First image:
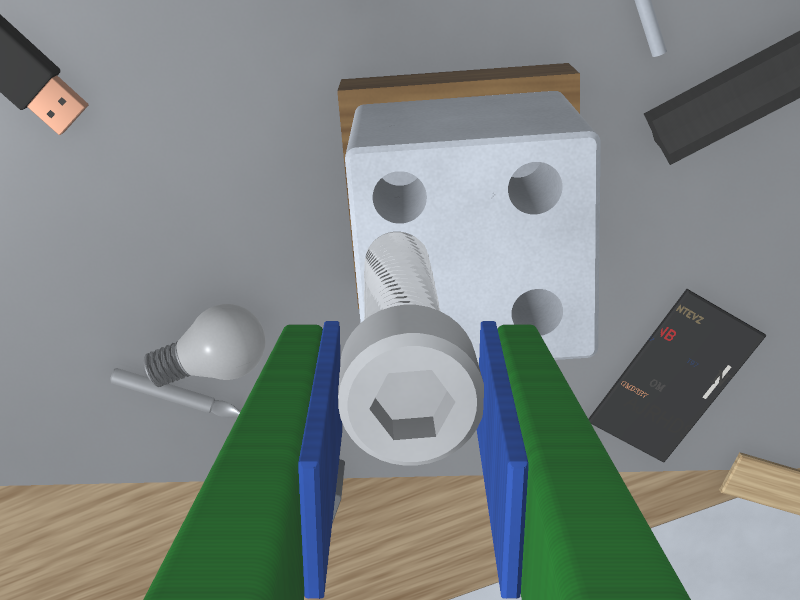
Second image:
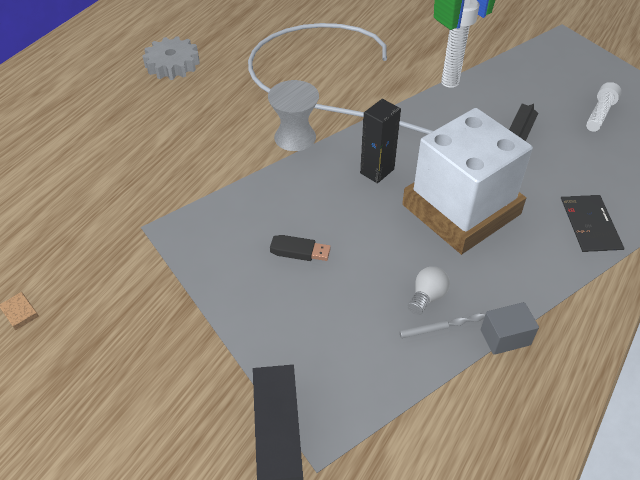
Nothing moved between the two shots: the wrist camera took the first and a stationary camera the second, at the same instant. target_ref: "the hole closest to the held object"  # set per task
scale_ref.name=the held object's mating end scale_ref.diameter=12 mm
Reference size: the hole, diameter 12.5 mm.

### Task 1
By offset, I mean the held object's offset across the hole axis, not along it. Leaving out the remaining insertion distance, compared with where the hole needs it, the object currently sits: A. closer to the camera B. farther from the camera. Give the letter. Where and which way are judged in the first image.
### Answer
A

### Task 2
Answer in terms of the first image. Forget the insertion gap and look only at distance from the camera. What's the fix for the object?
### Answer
Move it away from the camera.

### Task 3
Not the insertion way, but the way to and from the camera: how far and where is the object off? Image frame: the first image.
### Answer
2 mm too close to the camera

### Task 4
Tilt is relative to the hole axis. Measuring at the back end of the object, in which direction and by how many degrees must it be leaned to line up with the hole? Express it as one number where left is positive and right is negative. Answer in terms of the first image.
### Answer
+2°

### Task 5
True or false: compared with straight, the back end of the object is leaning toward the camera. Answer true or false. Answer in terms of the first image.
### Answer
true
